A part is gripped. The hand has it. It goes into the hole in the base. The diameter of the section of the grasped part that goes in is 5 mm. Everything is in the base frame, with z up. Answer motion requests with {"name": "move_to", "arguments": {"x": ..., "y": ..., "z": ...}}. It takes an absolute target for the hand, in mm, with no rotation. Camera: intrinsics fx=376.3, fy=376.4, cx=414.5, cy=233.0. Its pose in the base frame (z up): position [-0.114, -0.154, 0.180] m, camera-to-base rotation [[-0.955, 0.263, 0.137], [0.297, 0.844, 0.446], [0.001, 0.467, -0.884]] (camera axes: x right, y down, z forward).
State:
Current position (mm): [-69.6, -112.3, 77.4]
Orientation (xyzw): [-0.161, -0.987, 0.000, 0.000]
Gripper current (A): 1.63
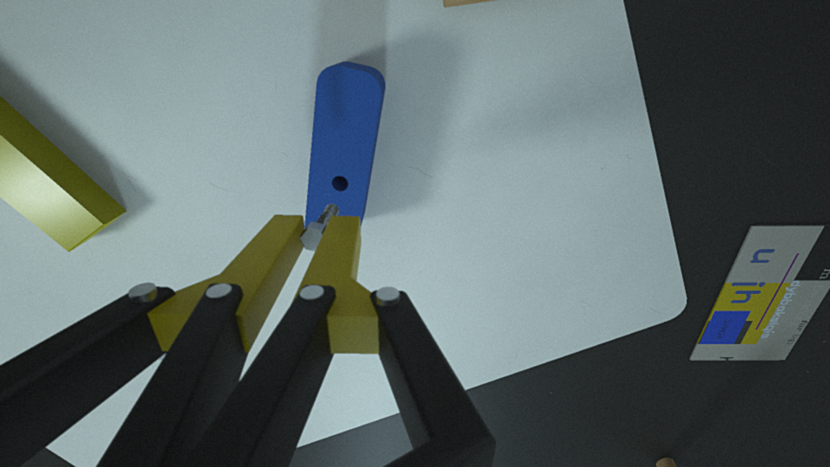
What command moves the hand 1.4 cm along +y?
{"name": "move_to", "arguments": {"x": -69.6, "y": -98.3, "z": 77.4}}
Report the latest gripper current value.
1.63 A
